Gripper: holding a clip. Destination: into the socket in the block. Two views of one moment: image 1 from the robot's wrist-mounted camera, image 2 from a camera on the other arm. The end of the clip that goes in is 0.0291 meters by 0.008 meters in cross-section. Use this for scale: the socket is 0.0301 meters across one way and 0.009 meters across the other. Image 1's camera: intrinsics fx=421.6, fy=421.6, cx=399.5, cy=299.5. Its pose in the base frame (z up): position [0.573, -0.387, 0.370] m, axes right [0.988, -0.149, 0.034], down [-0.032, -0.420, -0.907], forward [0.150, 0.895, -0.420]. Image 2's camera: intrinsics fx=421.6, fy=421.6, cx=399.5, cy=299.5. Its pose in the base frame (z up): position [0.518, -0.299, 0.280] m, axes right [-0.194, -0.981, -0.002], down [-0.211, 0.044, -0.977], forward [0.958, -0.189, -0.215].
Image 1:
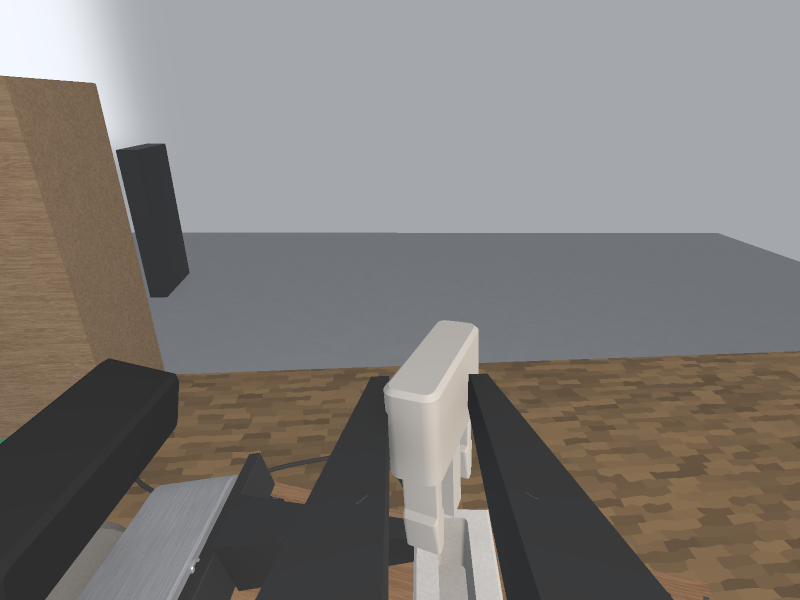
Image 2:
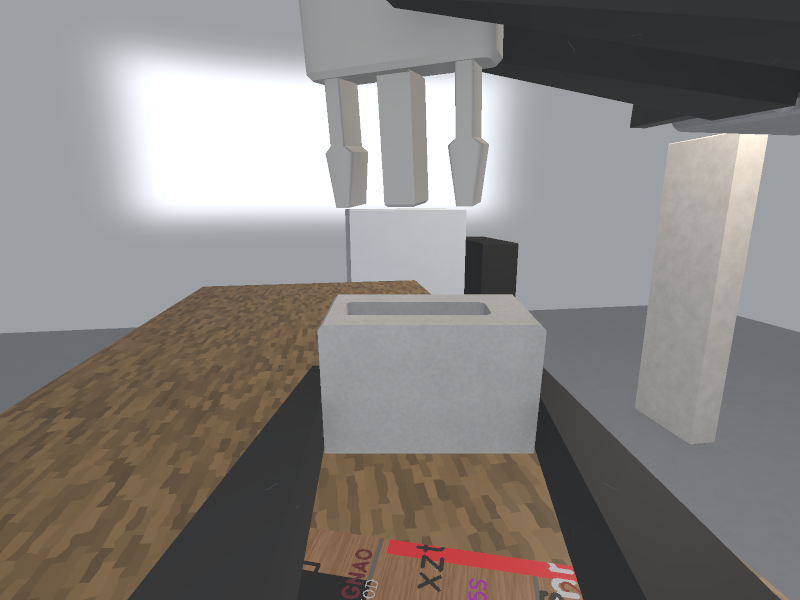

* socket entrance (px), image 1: [455, 568]
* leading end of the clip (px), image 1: [442, 504]
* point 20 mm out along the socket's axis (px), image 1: [457, 515]
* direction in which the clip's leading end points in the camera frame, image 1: [0.06, 0.93, 0.37]
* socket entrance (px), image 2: [416, 308]
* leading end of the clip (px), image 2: [407, 204]
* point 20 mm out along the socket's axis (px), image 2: [417, 210]
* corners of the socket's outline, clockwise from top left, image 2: [347, 301], [484, 301], [492, 314], [341, 314]
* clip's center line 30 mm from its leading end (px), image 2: [399, 18]
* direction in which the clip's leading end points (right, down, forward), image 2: [0.05, 0.95, 0.31]
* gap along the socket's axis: 21.3 mm
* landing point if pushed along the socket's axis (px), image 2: [406, 313]
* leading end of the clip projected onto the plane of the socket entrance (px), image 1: [441, 560]
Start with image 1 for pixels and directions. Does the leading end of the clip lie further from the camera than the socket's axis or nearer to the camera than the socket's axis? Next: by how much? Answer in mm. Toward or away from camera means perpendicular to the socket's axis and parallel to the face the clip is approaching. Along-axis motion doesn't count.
further, 1.8 mm
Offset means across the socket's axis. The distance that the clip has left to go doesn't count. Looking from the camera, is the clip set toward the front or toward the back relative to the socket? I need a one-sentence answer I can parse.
It is set toward the back.
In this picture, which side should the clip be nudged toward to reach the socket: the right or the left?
It should be nudged toward the right.
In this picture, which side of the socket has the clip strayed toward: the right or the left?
It has strayed toward the left.
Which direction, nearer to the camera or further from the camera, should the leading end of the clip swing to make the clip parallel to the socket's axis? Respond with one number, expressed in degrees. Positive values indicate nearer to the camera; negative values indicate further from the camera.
-3
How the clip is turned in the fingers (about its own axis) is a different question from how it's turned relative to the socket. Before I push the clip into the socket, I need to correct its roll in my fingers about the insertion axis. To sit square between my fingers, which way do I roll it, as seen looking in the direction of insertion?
Counterclockwise
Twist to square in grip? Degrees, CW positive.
-24°
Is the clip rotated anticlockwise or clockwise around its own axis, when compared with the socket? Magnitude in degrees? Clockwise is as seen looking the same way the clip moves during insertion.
clockwise, 21°
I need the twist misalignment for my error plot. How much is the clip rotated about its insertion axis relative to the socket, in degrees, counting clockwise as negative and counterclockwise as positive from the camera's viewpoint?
-21°
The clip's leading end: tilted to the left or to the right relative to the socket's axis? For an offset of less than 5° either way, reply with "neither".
neither
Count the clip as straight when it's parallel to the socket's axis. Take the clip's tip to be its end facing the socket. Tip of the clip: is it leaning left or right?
Right.
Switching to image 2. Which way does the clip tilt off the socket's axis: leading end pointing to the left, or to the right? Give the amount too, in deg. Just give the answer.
right, 3°
